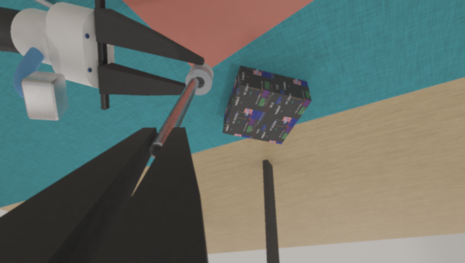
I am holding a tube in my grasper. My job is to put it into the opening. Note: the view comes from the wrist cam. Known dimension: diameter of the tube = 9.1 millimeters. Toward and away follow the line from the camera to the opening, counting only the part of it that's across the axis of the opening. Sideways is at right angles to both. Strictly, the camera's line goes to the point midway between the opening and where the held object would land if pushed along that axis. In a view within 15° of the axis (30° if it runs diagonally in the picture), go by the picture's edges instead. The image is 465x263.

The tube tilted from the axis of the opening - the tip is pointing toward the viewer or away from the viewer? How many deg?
Toward, 1 degree
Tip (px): (194, 82)
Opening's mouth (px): (198, 82)
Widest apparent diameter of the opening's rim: 12 px
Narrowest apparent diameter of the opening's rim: 11 px
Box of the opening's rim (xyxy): [192, 76, 204, 88]
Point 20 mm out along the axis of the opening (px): (196, 88)
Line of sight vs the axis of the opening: 16 degrees
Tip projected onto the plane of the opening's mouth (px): (195, 79)
